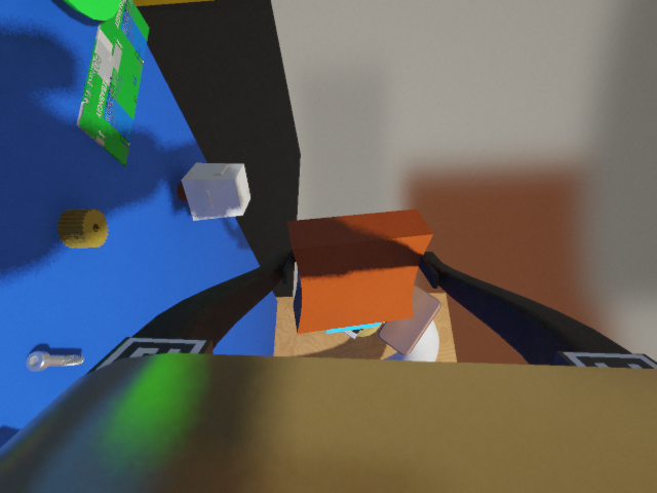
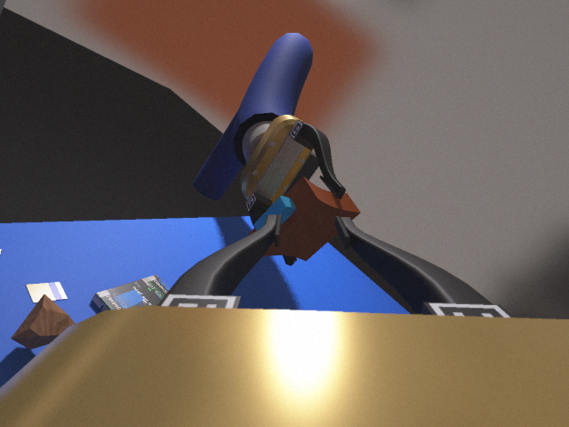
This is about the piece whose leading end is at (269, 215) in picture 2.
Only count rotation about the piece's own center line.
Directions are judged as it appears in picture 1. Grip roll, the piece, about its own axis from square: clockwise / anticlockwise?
Anticlockwise
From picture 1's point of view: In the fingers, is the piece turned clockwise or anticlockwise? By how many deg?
Anticlockwise, 12°
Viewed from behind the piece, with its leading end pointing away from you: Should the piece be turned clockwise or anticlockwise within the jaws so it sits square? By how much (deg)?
Clockwise, 12°
